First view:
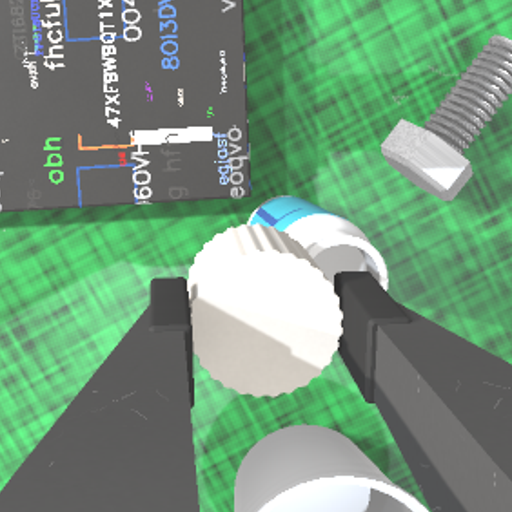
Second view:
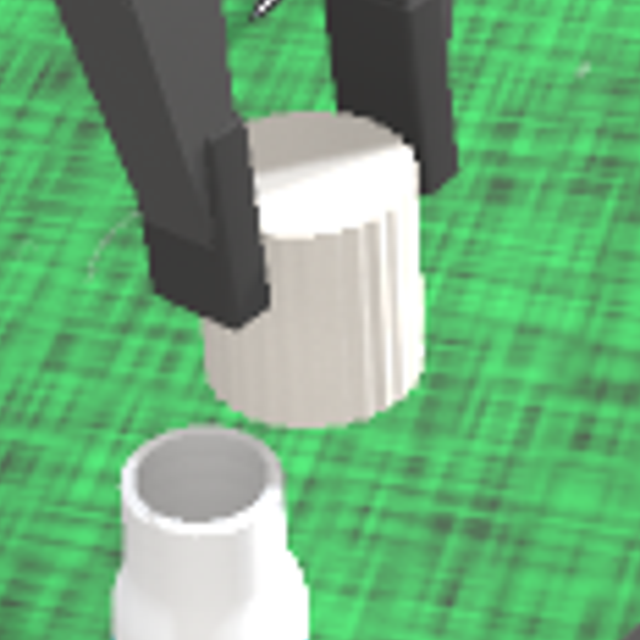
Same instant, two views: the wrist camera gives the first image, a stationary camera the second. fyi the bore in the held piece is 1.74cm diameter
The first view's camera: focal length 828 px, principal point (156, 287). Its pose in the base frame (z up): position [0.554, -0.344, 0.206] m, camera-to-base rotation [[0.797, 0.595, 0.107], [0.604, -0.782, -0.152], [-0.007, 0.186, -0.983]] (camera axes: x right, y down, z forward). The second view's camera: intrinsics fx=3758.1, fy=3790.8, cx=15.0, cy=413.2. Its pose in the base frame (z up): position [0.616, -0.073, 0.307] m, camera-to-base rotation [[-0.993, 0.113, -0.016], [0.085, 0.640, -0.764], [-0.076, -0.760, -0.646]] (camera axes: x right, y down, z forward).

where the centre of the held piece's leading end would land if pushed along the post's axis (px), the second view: (315, 398)
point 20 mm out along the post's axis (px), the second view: (191, 315)
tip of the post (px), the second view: (201, 477)
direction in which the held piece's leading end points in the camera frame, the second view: [0.10, 0.79, 0.60]
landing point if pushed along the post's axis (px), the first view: (249, 282)
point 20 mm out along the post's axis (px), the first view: (371, 306)
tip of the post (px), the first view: (341, 282)
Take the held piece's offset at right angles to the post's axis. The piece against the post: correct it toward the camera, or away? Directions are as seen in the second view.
toward the camera
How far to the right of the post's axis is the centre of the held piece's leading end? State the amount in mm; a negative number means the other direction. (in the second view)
+11
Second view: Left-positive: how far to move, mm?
11 mm
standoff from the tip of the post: 5 mm
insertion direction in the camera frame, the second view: [0.08, 0.76, 0.65]
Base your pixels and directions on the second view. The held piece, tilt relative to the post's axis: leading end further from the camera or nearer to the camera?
nearer
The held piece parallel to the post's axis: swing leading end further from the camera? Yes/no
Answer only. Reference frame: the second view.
yes
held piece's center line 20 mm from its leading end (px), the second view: (303, 191)
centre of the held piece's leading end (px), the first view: (252, 287)
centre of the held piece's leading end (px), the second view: (314, 362)
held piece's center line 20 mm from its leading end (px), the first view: (263, 321)
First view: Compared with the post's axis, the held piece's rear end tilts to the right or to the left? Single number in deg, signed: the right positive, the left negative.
-1
